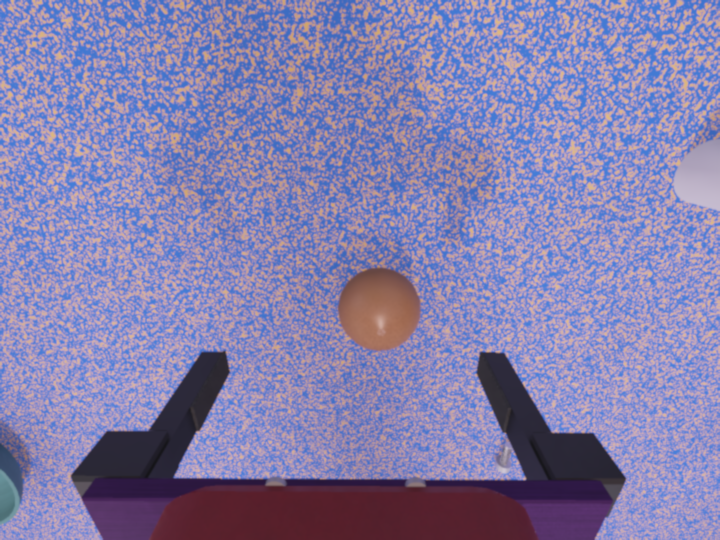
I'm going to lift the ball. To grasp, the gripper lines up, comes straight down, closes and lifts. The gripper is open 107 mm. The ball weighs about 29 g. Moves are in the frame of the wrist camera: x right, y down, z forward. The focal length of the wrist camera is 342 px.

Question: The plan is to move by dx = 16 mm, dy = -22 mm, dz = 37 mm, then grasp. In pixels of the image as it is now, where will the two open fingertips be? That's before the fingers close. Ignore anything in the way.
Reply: (284, 302) and (483, 303)

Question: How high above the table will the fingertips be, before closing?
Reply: 25 mm

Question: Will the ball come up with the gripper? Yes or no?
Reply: Yes

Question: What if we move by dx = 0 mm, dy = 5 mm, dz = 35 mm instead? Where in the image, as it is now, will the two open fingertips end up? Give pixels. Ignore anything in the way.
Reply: (253, 352) and (454, 353)

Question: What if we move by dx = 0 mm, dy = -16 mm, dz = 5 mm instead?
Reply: (232, 323) and (473, 323)

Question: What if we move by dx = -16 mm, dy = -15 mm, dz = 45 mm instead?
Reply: (230, 313) and (421, 314)

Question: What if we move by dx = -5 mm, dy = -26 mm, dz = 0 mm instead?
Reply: (216, 301) and (465, 301)
